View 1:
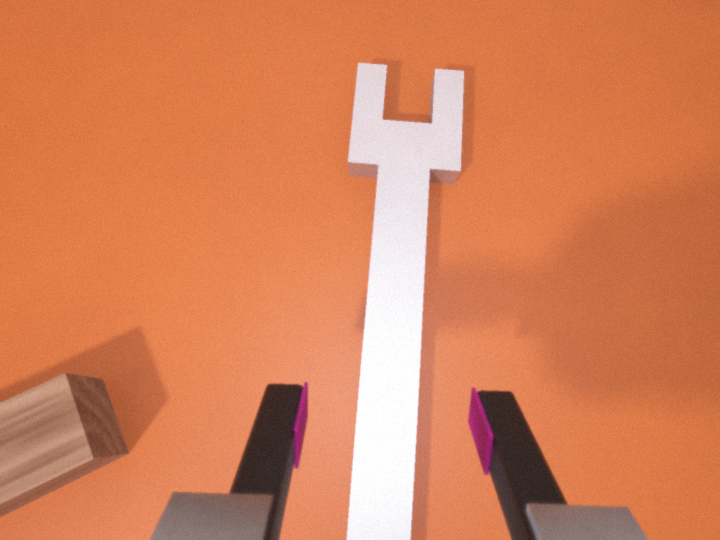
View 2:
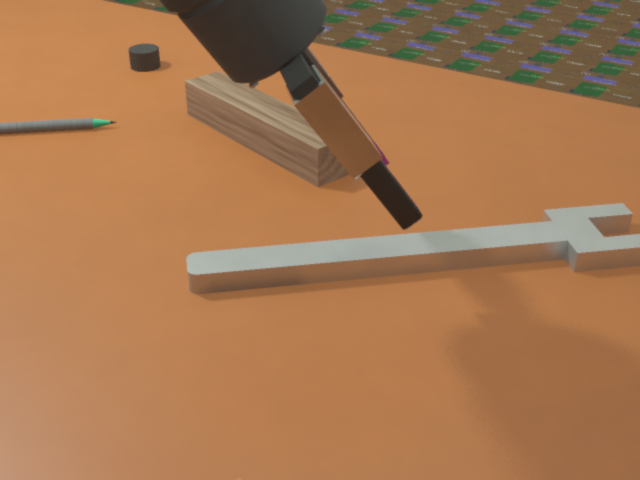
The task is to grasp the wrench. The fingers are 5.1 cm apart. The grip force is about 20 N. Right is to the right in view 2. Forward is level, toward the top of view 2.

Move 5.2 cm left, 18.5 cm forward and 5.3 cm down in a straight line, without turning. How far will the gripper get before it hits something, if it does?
About 7.0 cm
